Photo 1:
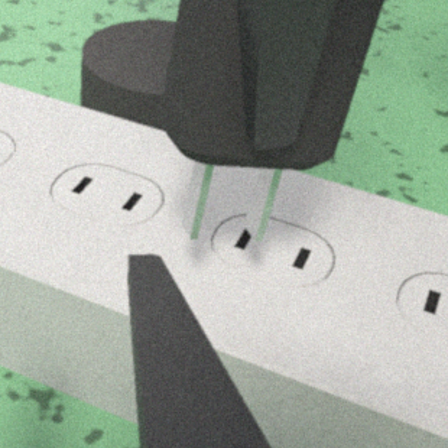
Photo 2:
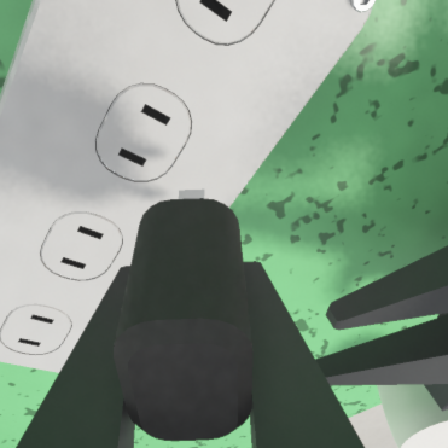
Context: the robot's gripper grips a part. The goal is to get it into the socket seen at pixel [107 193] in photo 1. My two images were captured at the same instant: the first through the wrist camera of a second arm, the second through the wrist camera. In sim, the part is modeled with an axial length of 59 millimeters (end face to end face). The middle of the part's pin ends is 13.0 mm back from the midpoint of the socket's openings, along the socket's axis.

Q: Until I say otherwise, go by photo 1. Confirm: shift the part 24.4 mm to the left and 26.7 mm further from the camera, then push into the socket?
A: Not yet. Tilt the part's rear end 4 degrees to the left and 11 degrees nearer to the camera, pivoting on its leading end. Twist it 35 degrees clockwise, as seen from its rear end. Then make that move, and slide it straight in.
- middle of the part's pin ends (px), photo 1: [221, 233]
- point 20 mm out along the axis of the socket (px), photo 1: [111, 115]
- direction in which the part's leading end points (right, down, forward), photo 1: [-0.12, 0.82, 0.57]
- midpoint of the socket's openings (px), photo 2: [81, 248]
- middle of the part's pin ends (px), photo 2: [193, 214]
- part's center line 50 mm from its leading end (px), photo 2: [187, 357]
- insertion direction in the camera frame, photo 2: [-0.20, -0.71, 0.68]
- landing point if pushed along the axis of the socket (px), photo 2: [186, 186]
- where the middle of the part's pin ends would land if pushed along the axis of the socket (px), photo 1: [211, 284]

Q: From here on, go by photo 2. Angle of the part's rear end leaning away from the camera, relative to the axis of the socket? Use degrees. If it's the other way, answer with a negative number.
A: -6

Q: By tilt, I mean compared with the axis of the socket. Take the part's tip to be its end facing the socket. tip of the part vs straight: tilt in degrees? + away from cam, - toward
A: +6°
